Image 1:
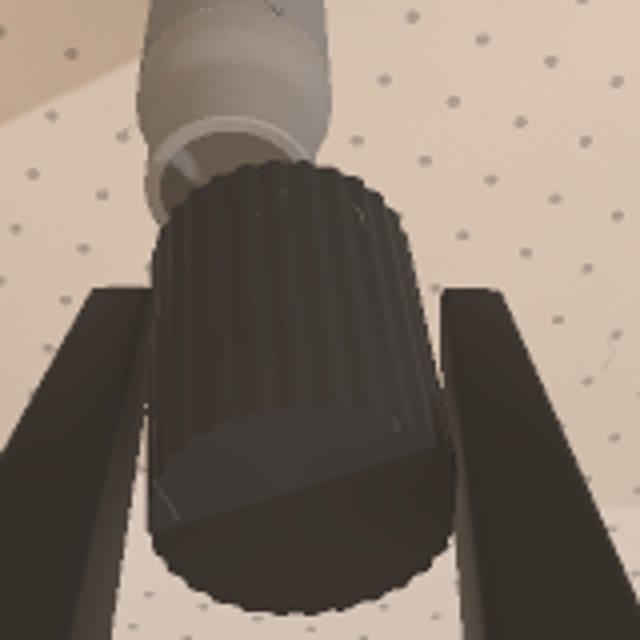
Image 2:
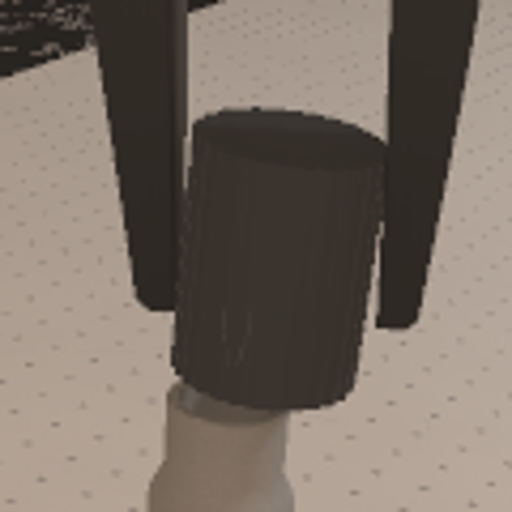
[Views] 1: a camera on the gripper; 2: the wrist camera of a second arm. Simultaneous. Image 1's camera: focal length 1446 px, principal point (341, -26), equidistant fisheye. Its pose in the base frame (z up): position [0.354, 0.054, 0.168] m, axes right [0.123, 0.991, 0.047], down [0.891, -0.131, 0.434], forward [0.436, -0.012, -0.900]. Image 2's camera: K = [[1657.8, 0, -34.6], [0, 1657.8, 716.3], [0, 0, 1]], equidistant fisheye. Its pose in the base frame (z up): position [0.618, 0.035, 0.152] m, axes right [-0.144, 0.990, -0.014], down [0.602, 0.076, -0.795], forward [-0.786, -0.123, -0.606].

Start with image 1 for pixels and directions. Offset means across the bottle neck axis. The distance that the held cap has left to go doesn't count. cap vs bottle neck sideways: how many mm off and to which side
4.5 mm, right
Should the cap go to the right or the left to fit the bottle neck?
It should go to the left.
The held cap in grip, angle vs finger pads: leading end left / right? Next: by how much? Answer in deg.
Left, 5 deg
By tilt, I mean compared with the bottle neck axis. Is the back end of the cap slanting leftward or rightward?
It slants rightward.
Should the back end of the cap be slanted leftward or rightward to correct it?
It should be slanted leftward.
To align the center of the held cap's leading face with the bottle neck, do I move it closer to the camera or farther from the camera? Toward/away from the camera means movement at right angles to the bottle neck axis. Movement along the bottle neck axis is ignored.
Closer
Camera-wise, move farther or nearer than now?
Nearer
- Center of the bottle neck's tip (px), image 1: (231, 191)
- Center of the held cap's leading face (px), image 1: (281, 267)
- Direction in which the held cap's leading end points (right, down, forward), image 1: [-0.09, -0.43, 0.90]
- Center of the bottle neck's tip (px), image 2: (228, 397)
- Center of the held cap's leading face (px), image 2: (263, 369)
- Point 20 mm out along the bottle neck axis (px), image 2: (238, 251)
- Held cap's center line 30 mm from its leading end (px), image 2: (291, 138)
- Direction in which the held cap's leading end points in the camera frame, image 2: [-0.03, 0.79, 0.62]
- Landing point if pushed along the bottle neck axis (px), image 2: (259, 415)
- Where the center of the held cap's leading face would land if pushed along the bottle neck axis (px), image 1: (280, 225)
